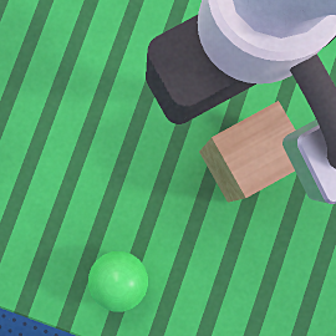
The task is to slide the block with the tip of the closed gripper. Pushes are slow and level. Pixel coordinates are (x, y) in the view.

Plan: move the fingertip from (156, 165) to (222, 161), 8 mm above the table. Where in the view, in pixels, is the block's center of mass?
(251, 155)

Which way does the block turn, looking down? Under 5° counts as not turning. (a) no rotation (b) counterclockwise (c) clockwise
a
